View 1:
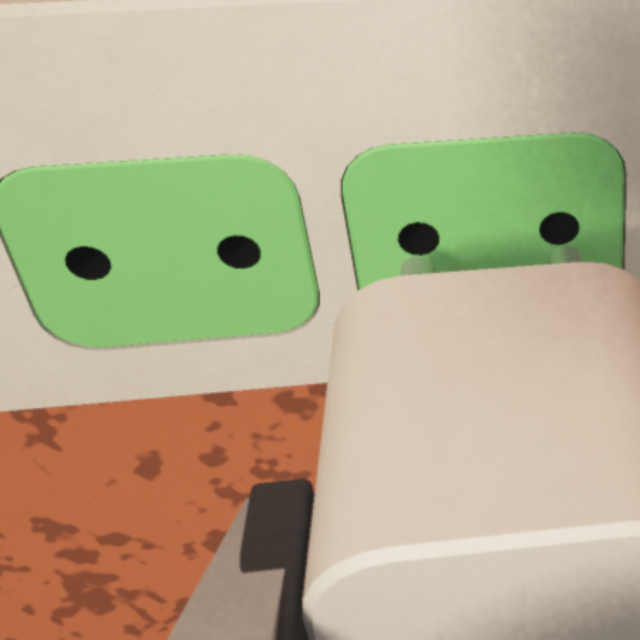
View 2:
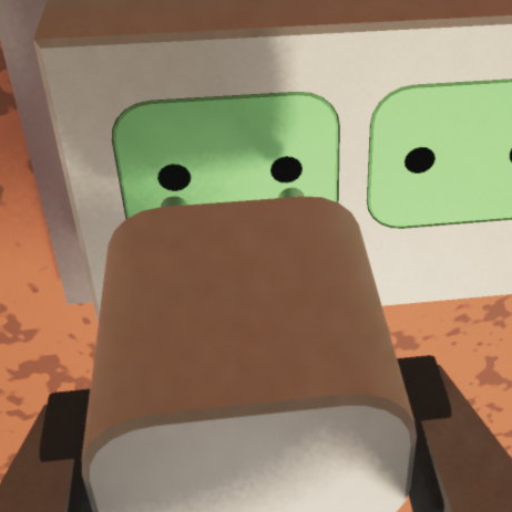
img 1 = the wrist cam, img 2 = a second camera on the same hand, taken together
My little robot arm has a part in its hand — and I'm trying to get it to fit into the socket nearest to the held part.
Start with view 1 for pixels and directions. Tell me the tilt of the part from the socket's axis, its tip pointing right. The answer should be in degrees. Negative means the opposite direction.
0
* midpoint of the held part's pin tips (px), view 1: (491, 261)
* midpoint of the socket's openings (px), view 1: (489, 233)
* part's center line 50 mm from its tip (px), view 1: (516, 591)
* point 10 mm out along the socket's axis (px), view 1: (493, 279)
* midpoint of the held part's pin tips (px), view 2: (233, 200)
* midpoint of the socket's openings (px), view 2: (230, 173)
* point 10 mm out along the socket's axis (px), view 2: (233, 208)
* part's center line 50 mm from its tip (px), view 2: (253, 454)
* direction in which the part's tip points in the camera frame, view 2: [-0.14, -0.59, 0.79]
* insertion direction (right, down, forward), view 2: [-0.14, -0.59, 0.79]
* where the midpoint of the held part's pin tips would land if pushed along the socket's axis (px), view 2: (231, 176)
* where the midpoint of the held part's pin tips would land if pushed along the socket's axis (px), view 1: (489, 230)
